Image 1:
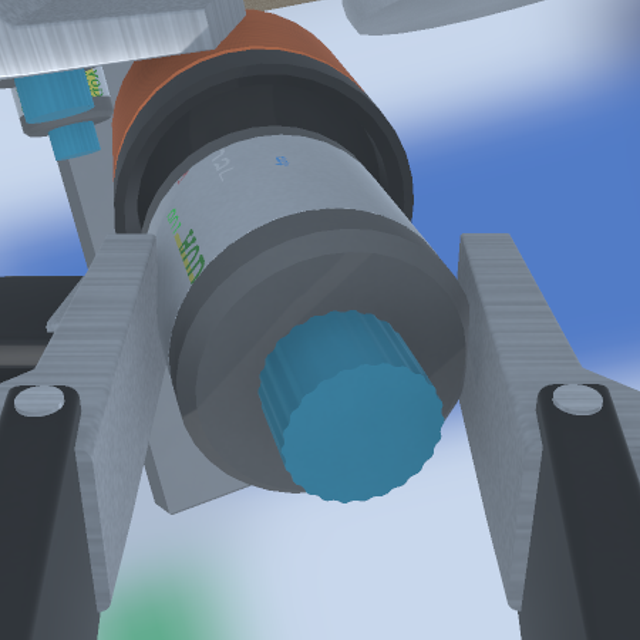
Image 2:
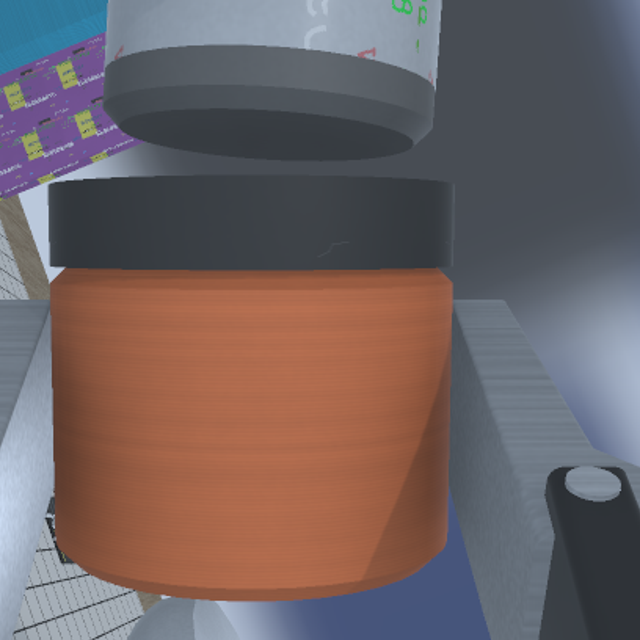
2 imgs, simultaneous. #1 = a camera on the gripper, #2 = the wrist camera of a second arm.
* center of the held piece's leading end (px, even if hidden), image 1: (263, 240)
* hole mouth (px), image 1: (267, 214)
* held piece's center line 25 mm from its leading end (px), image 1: (304, 319)
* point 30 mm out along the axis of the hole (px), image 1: (298, 297)
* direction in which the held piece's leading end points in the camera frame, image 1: [-0.26, -0.49, 0.84]
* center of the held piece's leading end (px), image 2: (266, 138)
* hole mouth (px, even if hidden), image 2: (251, 186)
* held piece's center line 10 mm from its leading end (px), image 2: (271, 51)
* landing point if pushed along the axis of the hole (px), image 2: (266, 185)
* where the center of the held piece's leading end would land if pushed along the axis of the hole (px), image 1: (258, 227)

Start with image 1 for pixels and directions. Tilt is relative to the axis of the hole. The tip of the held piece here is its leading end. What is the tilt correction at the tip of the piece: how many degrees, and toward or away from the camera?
4° away from the camera

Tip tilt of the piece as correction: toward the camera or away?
As correction, the tip should be tilted 4° away from the camera.

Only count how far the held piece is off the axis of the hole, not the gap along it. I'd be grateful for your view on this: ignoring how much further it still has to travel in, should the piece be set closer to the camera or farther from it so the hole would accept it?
closer

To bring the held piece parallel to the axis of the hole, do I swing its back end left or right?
left

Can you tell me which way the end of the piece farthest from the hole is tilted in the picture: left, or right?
Right
